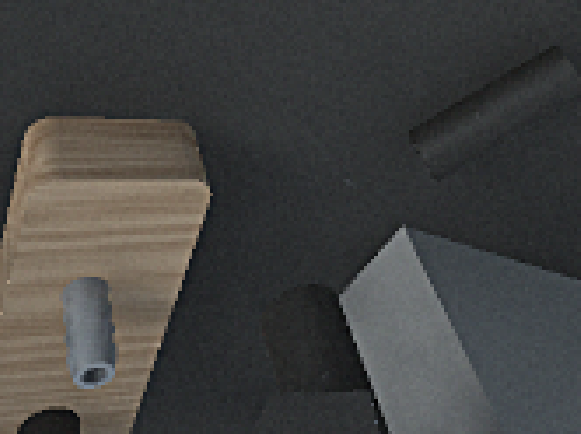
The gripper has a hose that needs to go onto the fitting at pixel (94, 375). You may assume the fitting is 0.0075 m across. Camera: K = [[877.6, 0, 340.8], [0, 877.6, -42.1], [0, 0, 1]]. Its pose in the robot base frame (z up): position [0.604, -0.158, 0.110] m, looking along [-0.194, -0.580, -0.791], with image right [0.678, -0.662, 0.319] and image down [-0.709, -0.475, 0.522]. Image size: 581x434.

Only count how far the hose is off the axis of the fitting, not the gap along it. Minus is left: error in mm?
28 mm

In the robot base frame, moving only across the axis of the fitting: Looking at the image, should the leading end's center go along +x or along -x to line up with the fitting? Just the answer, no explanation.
-x

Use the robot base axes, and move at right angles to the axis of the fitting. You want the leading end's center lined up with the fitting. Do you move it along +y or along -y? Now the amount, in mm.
+y, 3 mm

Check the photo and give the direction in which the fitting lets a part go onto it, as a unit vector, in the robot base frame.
[0.00, 0.00, -1.00]

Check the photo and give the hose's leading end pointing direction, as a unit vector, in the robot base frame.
[0.00, 0.00, -1.00]

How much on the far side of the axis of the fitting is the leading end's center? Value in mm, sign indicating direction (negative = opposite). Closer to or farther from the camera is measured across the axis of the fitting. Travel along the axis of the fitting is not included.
-21

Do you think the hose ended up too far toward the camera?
Yes

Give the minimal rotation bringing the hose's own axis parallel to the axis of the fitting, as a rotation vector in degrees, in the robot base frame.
[0, 0, 0]

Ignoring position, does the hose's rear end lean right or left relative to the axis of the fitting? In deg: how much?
0 degrees

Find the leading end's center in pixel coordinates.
(299, 310)

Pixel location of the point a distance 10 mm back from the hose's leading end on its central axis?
(322, 380)

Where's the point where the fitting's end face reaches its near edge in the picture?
(91, 364)

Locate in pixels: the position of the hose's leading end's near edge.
(297, 285)

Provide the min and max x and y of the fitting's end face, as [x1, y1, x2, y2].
[74, 362, 115, 388]

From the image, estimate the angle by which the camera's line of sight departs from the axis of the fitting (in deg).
56 degrees

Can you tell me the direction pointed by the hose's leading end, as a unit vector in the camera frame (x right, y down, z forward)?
[-0.32, -0.52, 0.79]

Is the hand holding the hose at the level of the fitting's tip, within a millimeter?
no

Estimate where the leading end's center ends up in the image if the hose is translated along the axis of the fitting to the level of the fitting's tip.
(271, 226)

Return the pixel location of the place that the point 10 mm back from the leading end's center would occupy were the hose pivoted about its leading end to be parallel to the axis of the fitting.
(322, 380)
